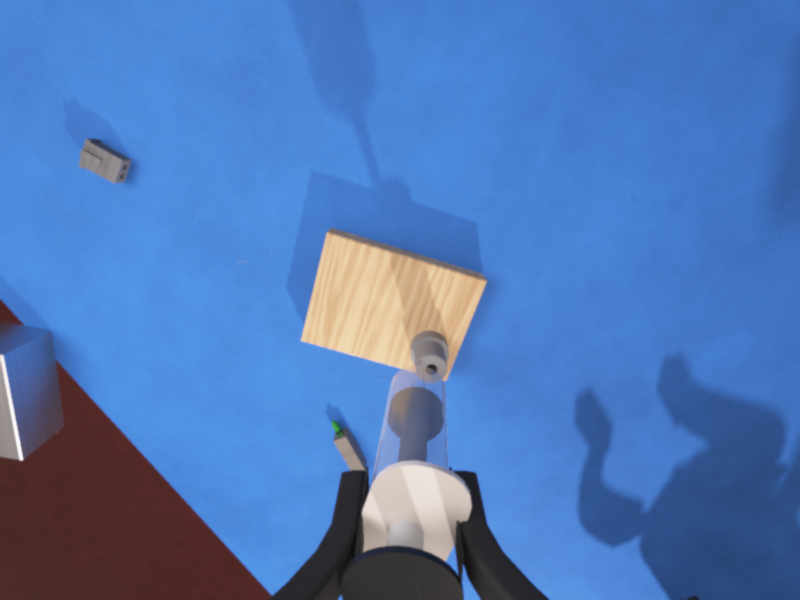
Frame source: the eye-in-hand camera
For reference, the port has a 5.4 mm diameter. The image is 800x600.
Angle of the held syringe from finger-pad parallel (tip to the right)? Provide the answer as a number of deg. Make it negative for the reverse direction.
4
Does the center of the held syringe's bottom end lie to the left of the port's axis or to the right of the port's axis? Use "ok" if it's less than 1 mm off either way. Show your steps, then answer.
Tip at (419, 369), port at (431, 369)
Gap along the axis ≈ 1.6 mm
Pushed straight in, it lands at (419, 367)
Its miss has a component of 11.9 px to the left
Scale that way ≈ 2.27 px/mm
Offset = 11.9 / 2.27 = 5.2 mm
=> Left
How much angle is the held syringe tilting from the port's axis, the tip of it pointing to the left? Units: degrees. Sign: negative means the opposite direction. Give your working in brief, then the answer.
Tip at (419, 369)
50 mm back along its center line: (413, 449)
If it were straight, that would be at (424, 449)
The difference has a component of 11.0 px to the left
At about 3.12 px/mm, that's 11.0 / 3.12 = 3.5 mm
Its rear end leans asin(3.5 / 50) = 4° that way, so its tip points to the right
=> -4
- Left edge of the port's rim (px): (425, 370)
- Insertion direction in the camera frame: [0.02, -0.36, 0.93]
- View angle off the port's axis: 31 degrees
